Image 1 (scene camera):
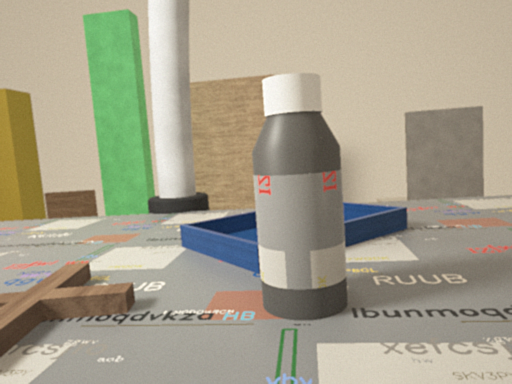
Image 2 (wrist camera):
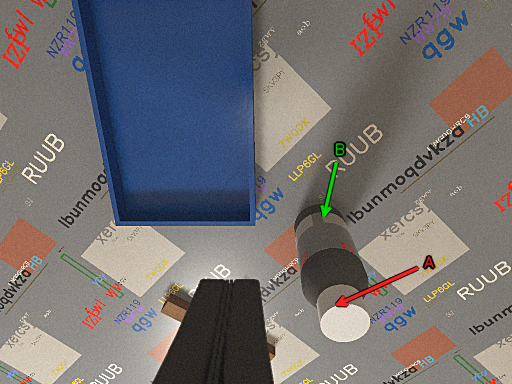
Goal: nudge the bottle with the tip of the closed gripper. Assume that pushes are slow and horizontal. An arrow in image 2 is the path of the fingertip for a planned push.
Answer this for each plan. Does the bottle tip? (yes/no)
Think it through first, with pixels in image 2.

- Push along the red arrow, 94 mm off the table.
Center of mass: (328, 259)
Path: (416, 268) to (337, 304)
The push is 94 mm up, and the edge of the base is 22 mm past the center of mass.
Tipping takes table friction over about 0.2, and most tables have more.
Answer: yes
